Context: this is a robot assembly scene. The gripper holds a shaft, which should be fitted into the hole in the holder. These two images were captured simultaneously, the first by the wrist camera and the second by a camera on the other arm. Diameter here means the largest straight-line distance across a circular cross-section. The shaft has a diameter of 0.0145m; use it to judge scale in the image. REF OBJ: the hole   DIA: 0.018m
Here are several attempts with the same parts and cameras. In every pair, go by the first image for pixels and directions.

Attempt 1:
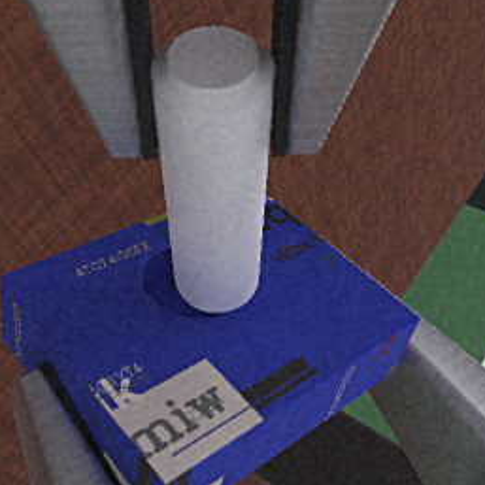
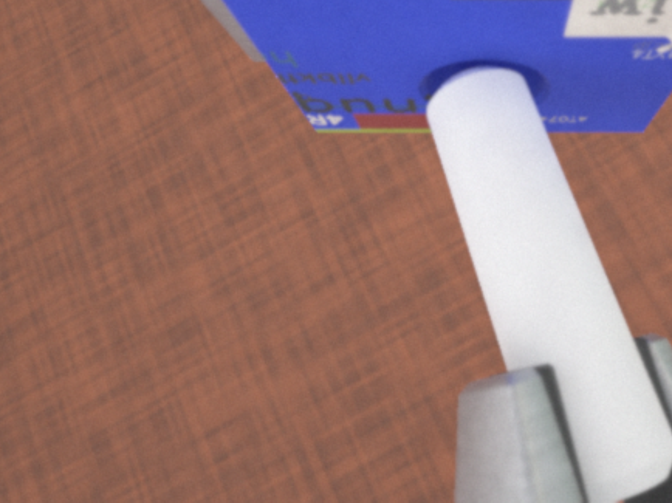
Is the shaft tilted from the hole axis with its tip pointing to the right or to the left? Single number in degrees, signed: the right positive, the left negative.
7
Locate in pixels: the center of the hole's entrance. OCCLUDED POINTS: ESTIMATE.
(192, 276)

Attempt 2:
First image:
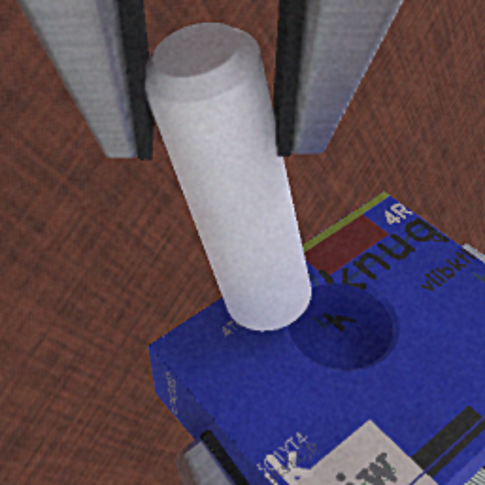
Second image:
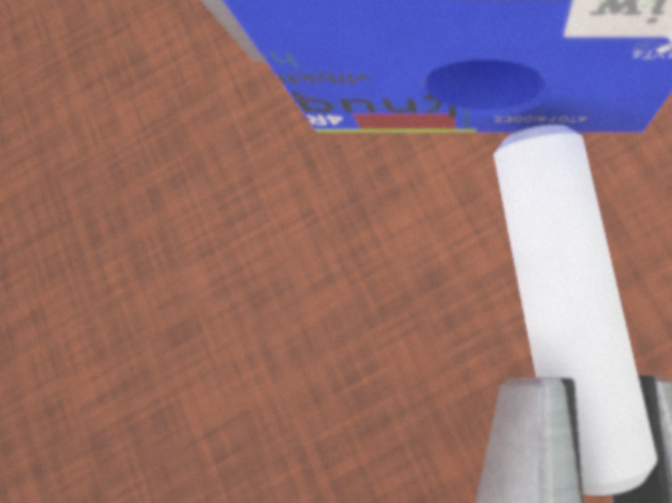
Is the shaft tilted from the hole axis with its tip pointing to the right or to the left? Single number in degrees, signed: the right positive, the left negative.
12
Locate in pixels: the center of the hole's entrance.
(340, 321)

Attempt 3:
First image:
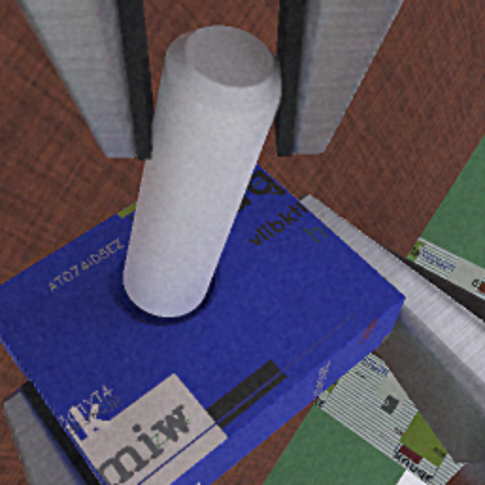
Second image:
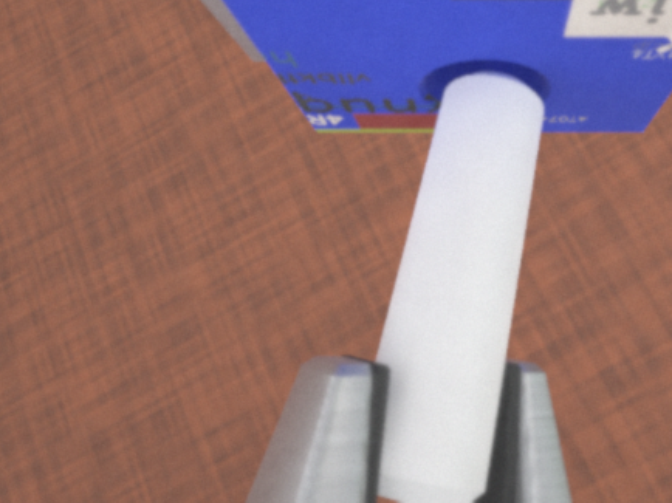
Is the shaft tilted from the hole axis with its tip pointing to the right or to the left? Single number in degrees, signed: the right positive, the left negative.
-13
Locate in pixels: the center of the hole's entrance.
(164, 276)

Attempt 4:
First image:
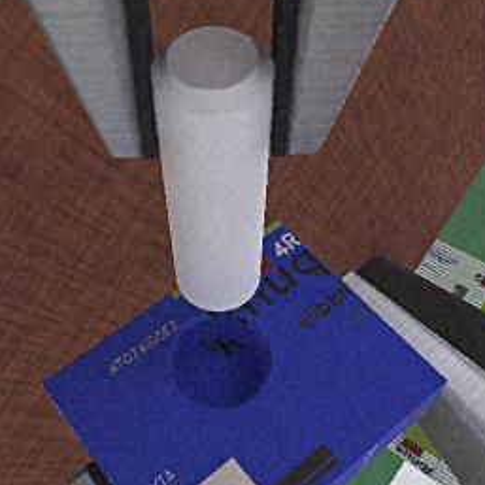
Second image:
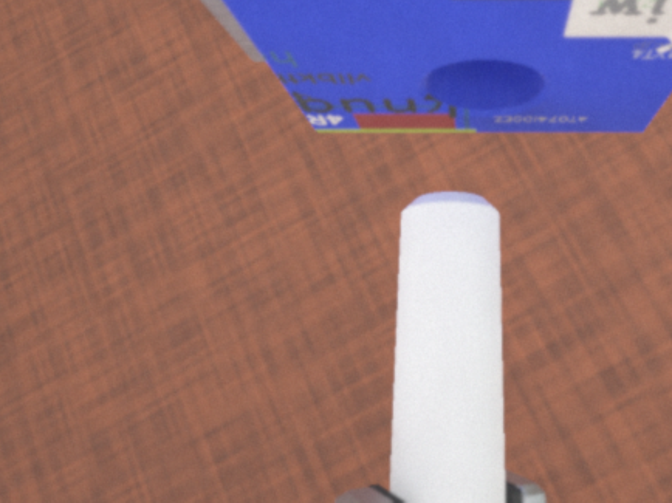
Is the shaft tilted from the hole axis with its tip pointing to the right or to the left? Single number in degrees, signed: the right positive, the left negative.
0
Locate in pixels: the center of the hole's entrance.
(218, 358)

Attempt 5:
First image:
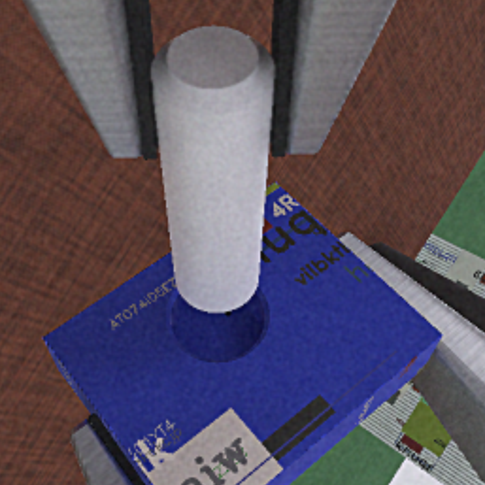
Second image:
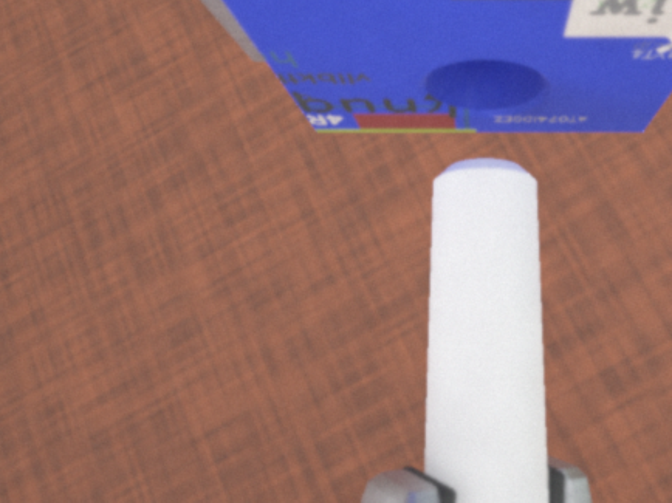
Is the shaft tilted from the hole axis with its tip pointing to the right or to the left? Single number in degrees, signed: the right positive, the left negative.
0
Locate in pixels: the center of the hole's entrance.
(217, 314)

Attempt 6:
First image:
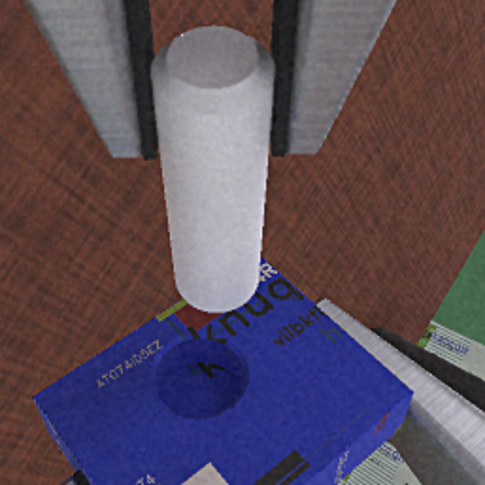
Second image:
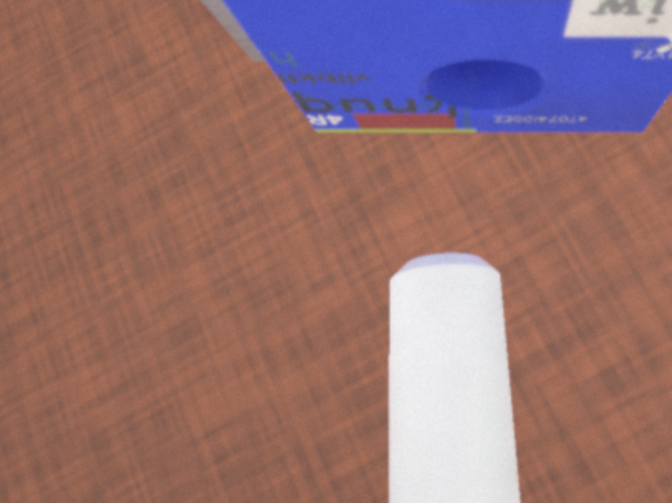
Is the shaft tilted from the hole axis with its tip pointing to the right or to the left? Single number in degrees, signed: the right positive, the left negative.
0
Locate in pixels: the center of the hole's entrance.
(199, 374)
